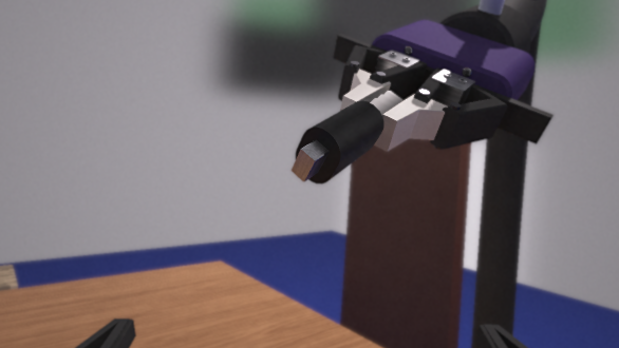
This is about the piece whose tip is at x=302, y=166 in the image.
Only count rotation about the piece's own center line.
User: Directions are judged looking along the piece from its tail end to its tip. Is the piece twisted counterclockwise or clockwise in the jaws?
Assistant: Counterclockwise

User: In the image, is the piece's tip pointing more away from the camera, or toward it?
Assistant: Toward

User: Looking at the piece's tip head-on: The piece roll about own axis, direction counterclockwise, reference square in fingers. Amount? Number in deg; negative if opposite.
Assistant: -14.3

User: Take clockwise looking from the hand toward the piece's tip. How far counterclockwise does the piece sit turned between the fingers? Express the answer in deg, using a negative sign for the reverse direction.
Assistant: 14.3
